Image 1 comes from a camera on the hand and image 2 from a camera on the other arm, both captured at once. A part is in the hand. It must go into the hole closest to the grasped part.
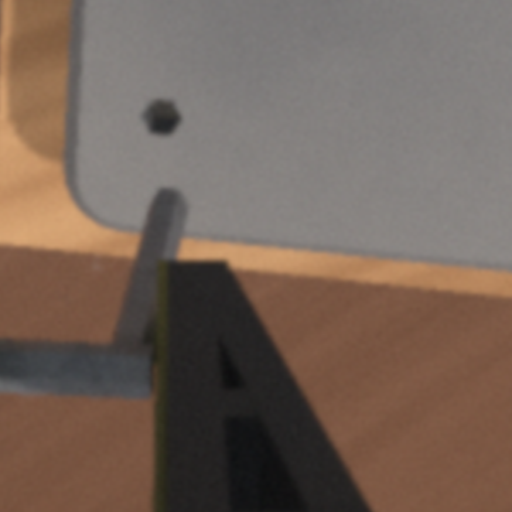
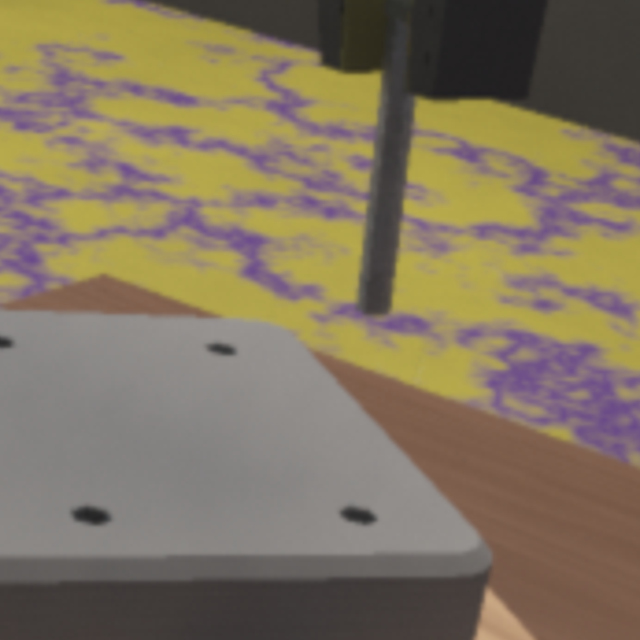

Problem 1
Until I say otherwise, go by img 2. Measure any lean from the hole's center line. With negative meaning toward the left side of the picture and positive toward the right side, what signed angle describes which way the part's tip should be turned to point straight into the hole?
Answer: -4°
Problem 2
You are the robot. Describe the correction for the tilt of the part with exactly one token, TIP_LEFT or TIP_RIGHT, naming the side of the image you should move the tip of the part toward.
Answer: TIP_LEFT
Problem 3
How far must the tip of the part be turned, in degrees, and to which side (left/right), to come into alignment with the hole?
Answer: 4 degrees, left
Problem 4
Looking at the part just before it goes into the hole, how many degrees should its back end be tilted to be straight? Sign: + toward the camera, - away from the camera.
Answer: -2°
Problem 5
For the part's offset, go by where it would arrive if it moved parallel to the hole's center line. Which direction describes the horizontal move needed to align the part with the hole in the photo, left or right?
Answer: Right
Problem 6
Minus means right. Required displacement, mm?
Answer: -2 mm
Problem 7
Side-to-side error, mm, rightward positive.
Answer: -2 mm
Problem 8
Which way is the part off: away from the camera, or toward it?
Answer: away
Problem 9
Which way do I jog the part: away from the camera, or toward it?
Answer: toward
